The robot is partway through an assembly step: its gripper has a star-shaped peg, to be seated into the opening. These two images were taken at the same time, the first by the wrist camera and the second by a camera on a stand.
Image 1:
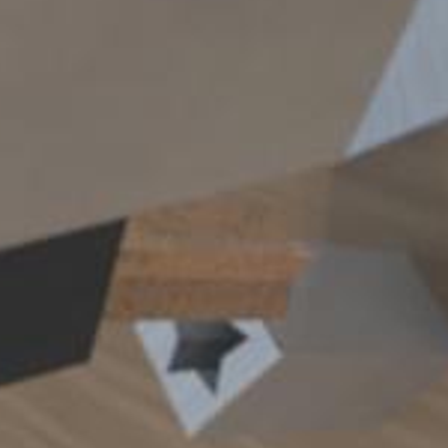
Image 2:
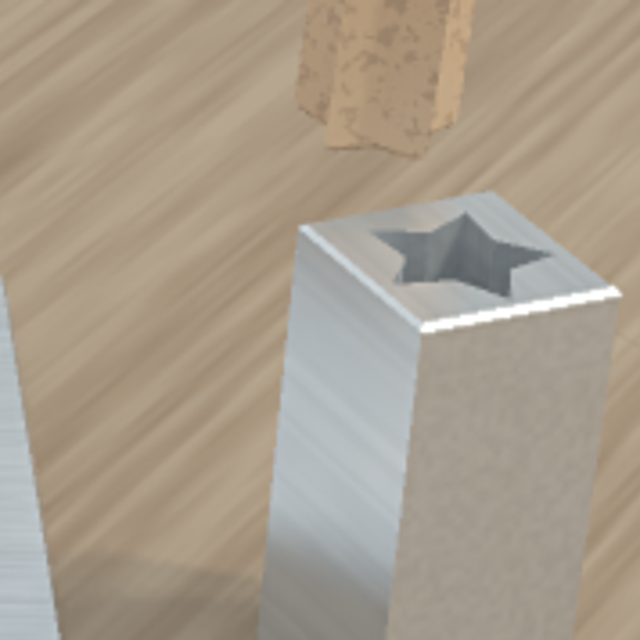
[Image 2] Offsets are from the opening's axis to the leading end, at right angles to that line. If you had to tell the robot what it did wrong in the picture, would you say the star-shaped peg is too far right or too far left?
I'd say it's too far left.
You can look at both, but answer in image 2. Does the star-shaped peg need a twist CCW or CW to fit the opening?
It needs a 5° twist CW.
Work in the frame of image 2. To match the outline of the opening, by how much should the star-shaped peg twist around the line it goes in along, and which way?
Clockwise, 5°.
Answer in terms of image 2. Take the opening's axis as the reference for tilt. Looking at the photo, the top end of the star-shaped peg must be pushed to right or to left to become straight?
left
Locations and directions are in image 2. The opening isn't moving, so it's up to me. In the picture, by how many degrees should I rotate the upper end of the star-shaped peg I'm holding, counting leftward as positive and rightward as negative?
2°
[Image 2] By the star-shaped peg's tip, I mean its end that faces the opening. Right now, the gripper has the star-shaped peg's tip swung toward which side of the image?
Left
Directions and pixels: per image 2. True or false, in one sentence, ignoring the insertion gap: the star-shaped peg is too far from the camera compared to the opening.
True, it is too far from the camera.
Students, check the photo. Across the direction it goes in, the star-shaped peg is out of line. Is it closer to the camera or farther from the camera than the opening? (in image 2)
Farther
